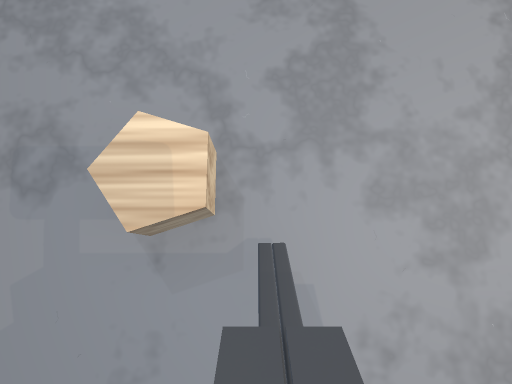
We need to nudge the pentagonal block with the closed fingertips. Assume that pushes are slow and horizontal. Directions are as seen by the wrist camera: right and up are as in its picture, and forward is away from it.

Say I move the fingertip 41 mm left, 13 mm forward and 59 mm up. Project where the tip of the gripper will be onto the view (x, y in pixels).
(199, 145)

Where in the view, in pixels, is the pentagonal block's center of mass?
(163, 176)

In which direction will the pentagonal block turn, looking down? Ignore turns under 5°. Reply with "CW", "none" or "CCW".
CCW
